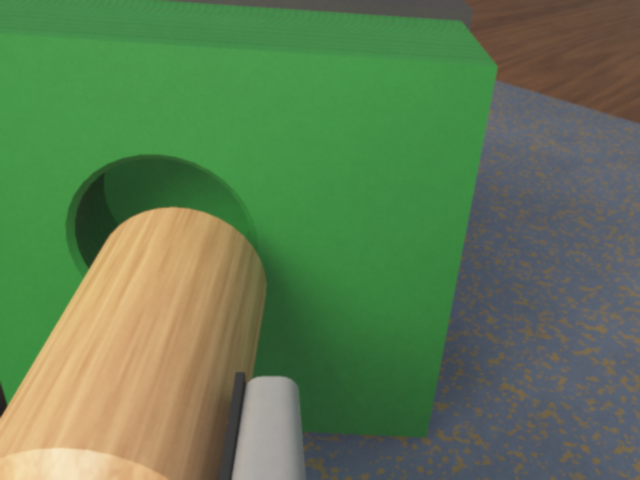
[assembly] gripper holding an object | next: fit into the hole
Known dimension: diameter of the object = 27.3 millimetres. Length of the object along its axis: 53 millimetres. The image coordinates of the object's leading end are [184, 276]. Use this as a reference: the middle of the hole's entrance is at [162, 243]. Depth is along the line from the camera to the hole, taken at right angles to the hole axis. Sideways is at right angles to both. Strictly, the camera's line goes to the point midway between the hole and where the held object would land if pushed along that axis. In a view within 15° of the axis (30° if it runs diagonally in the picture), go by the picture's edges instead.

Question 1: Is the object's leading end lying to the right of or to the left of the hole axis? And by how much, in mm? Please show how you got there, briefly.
Tip at [184, 276], hole at [162, 243]
Gap along the axis ≈ 3.4 mm
Pushed straight in, it lands at [188, 265]
Its miss has a component of 31.8 px right
Scale that way ≈ 6.07 px/mm
Offset = 31.8 / 6.07 = 5.2 mm
=> right, 5.2 mm

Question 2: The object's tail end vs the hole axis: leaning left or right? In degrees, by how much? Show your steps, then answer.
Tip at [184, 276]
30 mm back along its center line: [139, 401]
If it were straight, that would be at [145, 402]
The difference has a component of 6.0 px left
At about 7.95 px/mm, that's 6.0 / 7.95 = 0.8 mm
Its tail end leans asin(0.8 / 30) = 2° that way, so its tip points right
=> left, 2°

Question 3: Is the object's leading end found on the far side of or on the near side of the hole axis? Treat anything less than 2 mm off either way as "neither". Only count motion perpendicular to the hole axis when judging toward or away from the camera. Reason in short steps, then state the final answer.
Tip at [184, 276], hole at [162, 243]
Gap along the axis ≈ 3.4 mm
Pushed straight in, it lands at [188, 265]
Its miss has a component of 12.9 px to the far side
Scale that way ≈ 5.04 px/mm
Offset = 12.9 / 5.04 = 2.6 mm
=> far side
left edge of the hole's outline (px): [74, 213]
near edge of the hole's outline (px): [188, 167]
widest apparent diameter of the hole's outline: 181 px
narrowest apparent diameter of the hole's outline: 150 px
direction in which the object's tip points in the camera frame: [0.03, -0.49, 0.87]
